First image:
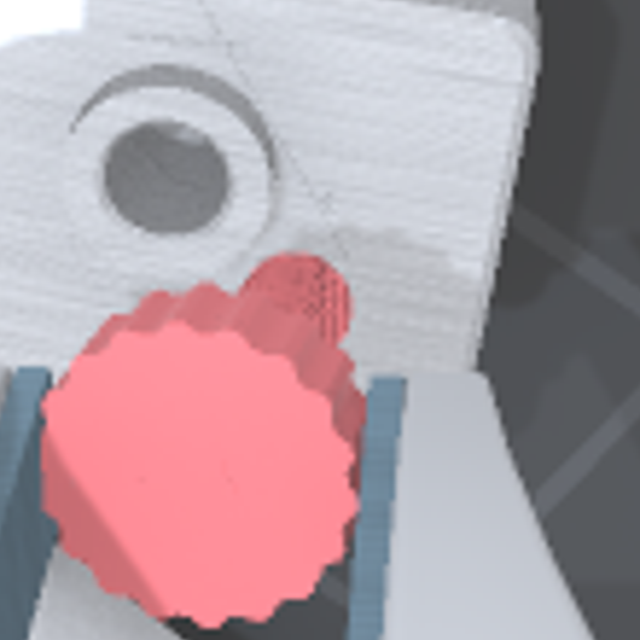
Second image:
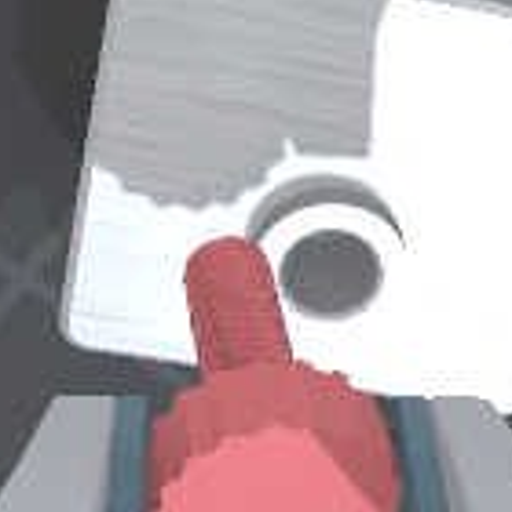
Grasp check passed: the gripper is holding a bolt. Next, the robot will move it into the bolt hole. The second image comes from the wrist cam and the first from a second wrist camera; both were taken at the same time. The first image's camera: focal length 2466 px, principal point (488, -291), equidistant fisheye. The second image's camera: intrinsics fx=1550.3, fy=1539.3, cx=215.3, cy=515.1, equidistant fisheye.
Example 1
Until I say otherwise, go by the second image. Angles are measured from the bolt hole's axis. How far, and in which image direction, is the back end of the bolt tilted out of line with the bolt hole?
6° to the right
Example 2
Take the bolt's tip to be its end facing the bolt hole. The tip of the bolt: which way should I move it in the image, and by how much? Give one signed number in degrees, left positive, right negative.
-6°
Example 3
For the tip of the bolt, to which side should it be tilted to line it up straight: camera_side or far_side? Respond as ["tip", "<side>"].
["tip", "far_side"]
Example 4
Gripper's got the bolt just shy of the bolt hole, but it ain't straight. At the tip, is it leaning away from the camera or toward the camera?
Toward
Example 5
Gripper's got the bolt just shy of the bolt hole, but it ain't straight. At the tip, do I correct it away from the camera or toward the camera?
Away
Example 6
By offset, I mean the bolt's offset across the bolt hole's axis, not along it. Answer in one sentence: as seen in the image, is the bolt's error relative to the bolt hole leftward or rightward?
Its error is leftward.
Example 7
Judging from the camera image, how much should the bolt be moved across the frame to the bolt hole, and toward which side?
10 mm toward the right
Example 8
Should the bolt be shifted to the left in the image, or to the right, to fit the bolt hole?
It should be shifted to the right.
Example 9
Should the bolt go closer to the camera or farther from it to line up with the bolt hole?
Farther
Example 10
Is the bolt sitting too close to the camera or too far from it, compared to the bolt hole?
Too close
